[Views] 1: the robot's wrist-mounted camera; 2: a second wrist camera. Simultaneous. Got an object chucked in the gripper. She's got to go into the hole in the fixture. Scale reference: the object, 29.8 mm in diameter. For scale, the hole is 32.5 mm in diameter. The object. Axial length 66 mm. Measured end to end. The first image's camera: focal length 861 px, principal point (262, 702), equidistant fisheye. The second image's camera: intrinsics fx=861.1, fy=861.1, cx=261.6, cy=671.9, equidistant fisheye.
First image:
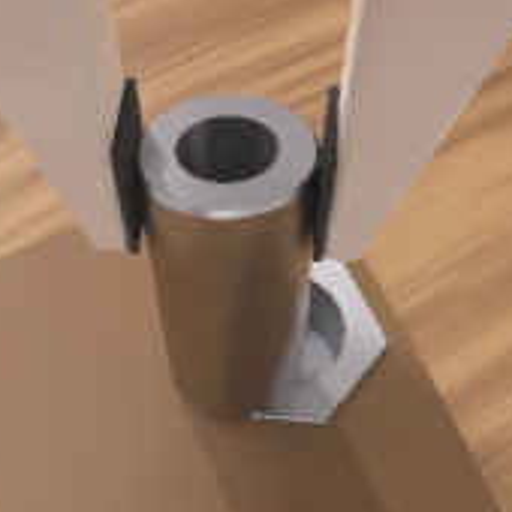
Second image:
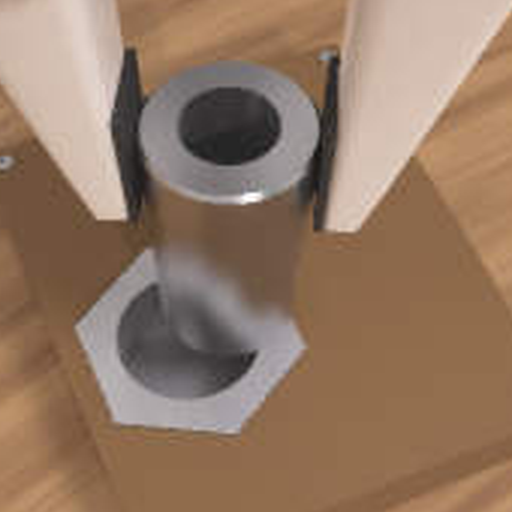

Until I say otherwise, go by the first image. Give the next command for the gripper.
Swing the object's tail end 4° to the near side, pivoting on its leading end. Move the object 8 mm right and 9 mm to the far side. Then slide it straight in.
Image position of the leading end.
(235, 359)
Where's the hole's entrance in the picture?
(274, 327)
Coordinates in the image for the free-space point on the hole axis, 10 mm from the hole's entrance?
(276, 305)
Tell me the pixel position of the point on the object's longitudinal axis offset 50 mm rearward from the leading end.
(229, 211)
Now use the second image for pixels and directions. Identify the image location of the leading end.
(227, 297)
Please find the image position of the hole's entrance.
(188, 334)
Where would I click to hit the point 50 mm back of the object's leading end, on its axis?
(228, 177)
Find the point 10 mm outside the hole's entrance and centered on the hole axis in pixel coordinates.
(185, 313)
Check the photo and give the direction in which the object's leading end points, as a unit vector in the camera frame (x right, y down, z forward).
[-0.04, 0.01, 1.00]
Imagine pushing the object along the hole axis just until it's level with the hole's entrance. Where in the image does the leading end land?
(228, 299)
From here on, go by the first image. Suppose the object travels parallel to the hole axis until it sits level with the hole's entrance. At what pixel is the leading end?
(235, 361)
